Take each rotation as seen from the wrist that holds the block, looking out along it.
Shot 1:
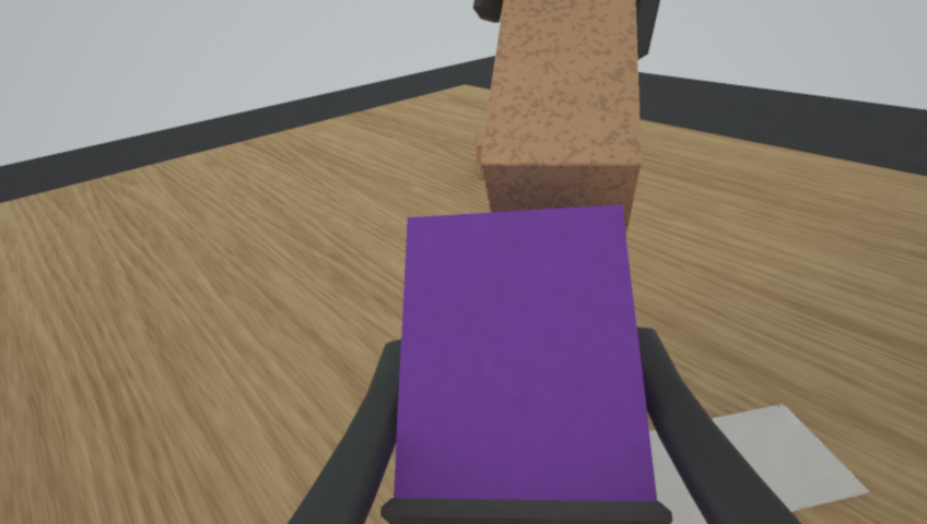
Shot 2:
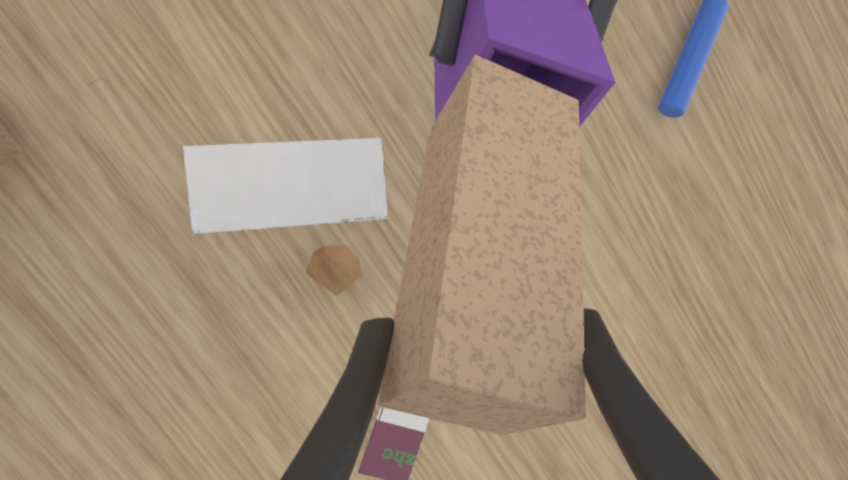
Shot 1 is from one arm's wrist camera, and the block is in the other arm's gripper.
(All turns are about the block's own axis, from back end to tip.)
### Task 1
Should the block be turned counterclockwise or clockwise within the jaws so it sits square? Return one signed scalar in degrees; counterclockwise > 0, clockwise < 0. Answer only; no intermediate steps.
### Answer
+28
